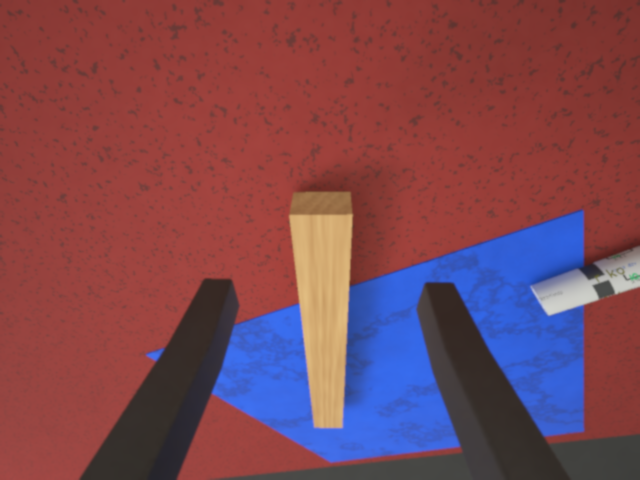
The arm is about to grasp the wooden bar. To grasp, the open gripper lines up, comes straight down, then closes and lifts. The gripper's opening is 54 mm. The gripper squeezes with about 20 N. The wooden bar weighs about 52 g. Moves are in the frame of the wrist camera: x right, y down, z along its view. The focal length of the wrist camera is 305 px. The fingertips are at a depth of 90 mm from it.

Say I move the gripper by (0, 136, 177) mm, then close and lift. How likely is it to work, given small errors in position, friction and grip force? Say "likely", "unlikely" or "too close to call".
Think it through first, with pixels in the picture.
Open fingertips: (291, 413) and (353, 415)
Their height above the table: 6 mm
Way in: clear.
The fingers overlap it by 10 mm from their tips.
Width at the pads: 23 mm
Once gripped, the pads press on it head-on.
Weight: about 52 g
Center of mass: (326, 350), 109 mm horizontally from the middle of where it's gripped
The pads can hold that.
Answer: likely

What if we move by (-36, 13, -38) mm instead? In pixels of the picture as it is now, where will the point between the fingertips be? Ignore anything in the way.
(123, 413)

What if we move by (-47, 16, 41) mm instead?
(215, 315)
